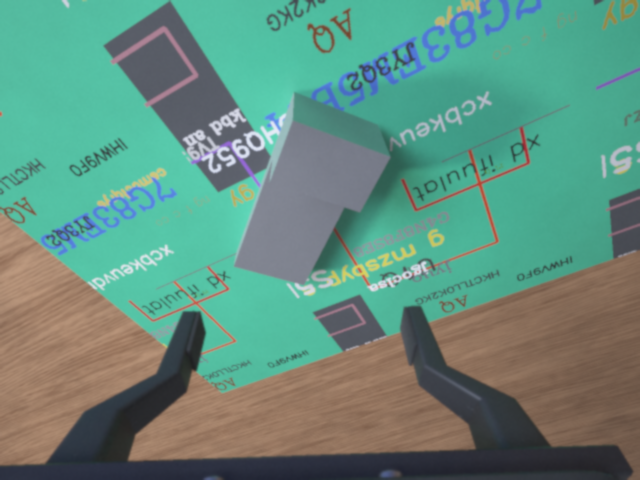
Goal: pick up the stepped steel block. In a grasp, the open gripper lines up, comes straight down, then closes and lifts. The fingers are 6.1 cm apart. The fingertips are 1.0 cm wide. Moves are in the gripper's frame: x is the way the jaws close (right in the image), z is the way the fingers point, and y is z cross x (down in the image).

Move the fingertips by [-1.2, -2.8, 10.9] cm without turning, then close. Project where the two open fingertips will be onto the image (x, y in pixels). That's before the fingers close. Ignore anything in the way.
[213, 106] and [340, 105]

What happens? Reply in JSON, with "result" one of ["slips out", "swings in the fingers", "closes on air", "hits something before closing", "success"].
{"result": "slips out"}

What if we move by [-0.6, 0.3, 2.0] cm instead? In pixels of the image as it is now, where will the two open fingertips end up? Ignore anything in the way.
[200, 284] and [373, 280]

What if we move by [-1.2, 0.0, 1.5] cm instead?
[175, 288] and [357, 284]

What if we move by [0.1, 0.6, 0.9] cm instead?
[215, 314] and [396, 310]

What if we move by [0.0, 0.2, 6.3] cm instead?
[232, 213] and [372, 211]

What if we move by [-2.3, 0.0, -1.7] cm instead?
[104, 371] and [328, 365]

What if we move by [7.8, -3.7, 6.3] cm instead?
[425, 123] and [582, 122]

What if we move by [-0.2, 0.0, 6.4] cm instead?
[228, 208] and [369, 206]
